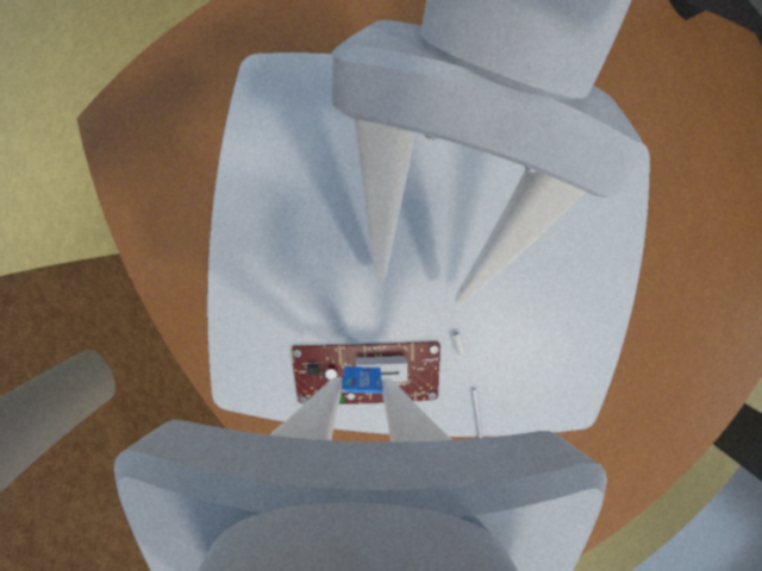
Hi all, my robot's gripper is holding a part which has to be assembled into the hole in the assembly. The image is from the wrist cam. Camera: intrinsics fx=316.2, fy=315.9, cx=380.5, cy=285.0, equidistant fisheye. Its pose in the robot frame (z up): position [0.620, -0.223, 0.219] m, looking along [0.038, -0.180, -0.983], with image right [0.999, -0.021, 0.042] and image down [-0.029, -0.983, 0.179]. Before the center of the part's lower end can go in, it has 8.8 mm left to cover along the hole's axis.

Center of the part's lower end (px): [362, 368]
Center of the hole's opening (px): [381, 373]
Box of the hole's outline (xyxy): [364, 371, 399, 376]
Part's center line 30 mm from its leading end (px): [362, 389]
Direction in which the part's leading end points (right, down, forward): [-0.04, -0.18, 0.98]
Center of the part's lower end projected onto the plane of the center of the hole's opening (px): [362, 362]
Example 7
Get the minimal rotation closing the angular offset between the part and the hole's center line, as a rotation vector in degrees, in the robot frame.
[0, 0, 0]
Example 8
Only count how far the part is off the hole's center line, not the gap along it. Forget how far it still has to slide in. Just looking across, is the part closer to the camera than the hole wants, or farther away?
closer
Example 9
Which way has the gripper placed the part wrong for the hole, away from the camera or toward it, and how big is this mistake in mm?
Toward the camera, 9 mm.
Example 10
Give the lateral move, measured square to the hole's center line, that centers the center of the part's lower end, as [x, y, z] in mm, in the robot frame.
[13.1, -9.1, 0.0]
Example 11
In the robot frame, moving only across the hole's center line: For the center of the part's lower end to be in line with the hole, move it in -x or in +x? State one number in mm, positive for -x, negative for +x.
-13
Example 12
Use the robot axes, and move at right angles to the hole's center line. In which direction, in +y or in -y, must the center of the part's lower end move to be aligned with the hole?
-y
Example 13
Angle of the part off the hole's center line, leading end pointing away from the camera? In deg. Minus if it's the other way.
0.0
